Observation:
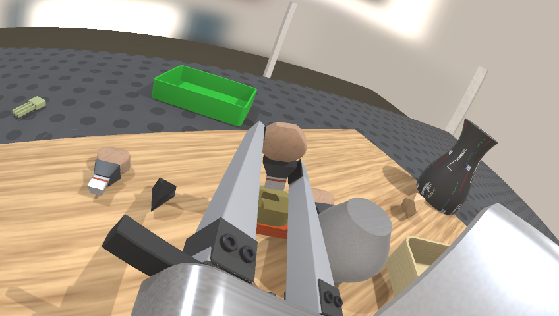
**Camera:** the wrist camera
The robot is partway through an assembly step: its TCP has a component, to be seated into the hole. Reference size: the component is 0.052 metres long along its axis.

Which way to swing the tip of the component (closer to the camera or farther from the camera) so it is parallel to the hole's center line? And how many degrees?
8 degrees closer

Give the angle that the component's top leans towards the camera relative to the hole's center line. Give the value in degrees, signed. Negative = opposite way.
8

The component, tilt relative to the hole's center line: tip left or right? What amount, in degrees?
9 degrees right

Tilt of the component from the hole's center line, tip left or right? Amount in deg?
9 degrees right

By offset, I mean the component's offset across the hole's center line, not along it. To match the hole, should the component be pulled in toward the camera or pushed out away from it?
Pulled in

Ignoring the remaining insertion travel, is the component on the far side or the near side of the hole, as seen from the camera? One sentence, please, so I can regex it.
It is on the far side.

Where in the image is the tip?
(274,186)

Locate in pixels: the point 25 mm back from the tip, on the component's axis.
(279,159)

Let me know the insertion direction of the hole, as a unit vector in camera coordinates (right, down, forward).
[-0.33, 0.80, 0.50]

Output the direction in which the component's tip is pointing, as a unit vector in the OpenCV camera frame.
[-0.16, 0.78, 0.61]

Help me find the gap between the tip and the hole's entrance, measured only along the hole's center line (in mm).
8.8

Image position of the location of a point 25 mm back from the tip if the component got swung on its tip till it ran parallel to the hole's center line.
(286,159)

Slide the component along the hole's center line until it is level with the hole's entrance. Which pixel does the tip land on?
(270,194)

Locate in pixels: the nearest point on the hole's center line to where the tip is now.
(274,187)
